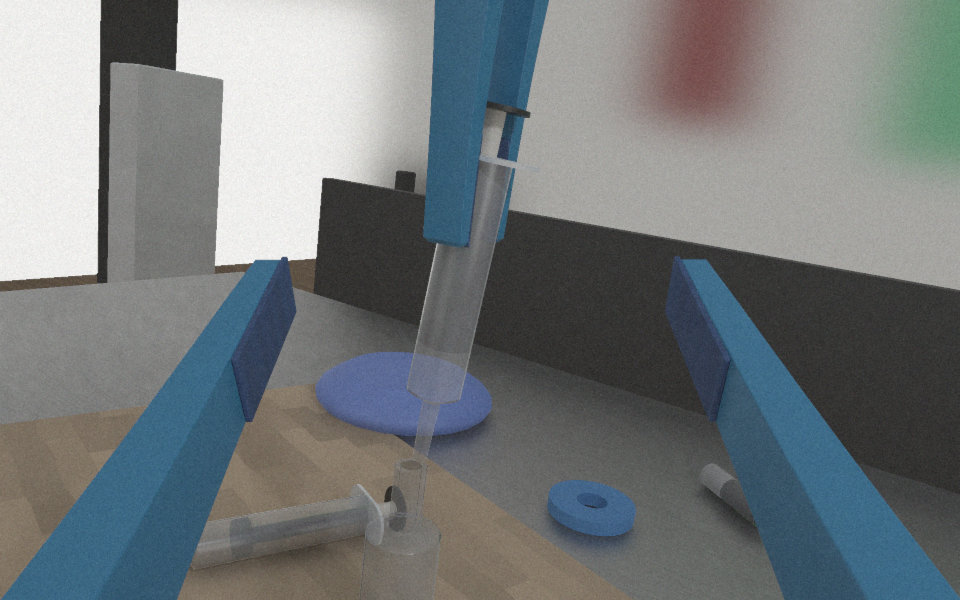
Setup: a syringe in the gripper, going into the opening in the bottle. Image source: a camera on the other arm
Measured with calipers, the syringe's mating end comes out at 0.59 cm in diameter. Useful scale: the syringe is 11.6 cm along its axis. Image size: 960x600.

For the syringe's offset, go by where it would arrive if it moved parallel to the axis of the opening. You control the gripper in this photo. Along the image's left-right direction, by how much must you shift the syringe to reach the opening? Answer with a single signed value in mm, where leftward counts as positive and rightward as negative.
+2 mm

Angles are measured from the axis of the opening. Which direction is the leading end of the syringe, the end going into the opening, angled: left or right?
left
